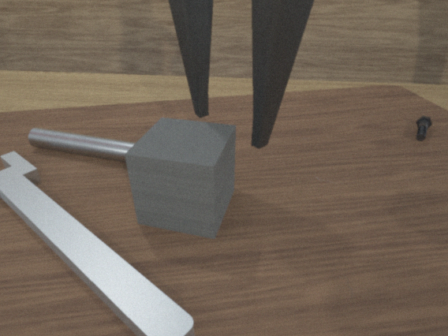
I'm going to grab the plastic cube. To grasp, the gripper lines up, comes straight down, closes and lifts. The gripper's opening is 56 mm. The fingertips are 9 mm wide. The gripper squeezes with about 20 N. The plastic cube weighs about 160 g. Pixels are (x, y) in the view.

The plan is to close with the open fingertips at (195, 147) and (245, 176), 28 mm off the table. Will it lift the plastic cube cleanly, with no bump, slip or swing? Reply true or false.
false
